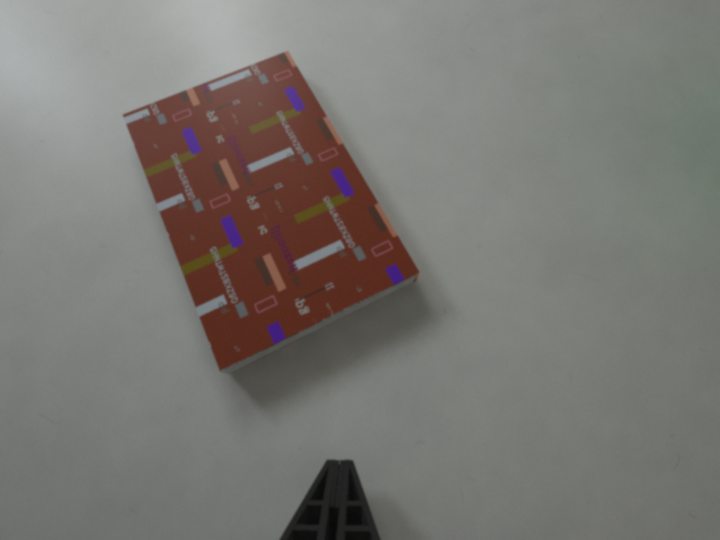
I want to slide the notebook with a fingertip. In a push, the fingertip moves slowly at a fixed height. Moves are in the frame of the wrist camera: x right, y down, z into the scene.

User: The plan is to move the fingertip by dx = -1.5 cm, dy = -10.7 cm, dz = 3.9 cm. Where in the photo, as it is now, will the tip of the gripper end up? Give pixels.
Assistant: (313, 219)

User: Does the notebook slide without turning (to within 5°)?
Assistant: No

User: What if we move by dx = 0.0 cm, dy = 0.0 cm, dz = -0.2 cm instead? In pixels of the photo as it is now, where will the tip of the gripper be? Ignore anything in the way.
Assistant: (339, 482)
